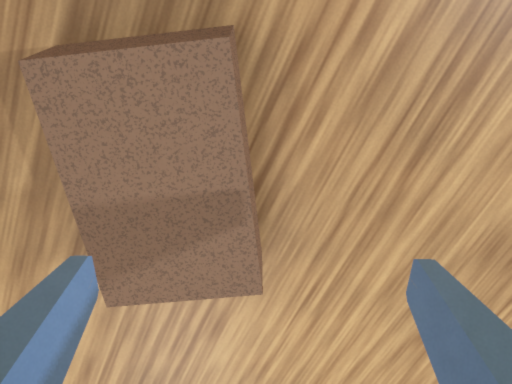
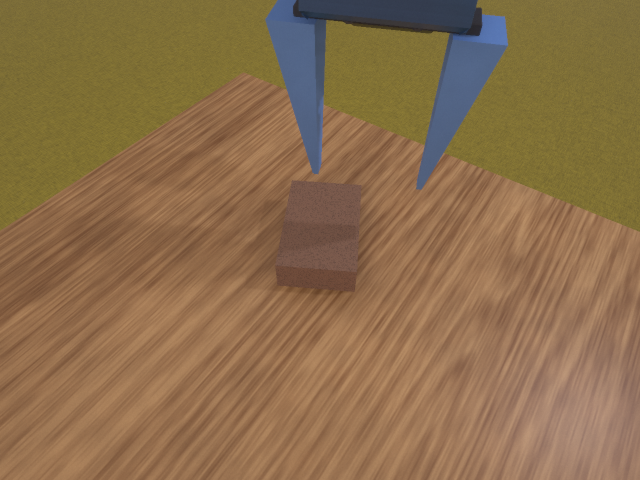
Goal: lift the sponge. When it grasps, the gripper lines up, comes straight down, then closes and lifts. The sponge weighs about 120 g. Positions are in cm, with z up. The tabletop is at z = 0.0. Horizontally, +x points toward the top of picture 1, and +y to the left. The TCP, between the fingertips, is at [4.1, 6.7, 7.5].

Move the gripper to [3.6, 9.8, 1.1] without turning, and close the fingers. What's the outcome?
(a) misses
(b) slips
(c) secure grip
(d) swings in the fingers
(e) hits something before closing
c

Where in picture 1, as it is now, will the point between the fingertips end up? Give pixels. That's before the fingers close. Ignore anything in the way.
[166, 172]

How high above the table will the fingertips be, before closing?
1.1 cm
